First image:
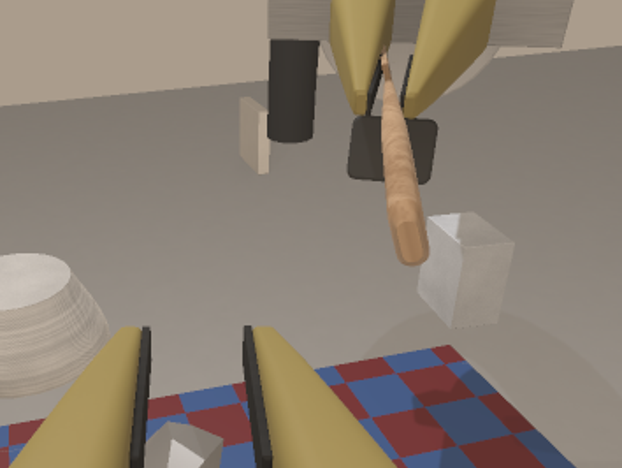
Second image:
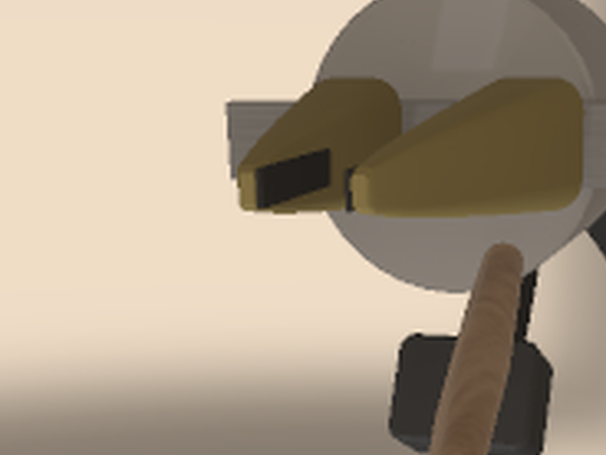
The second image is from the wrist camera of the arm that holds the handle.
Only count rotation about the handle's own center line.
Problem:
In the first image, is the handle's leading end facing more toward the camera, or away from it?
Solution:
Toward
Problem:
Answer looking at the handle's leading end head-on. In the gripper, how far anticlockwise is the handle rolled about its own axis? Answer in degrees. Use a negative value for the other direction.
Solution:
18
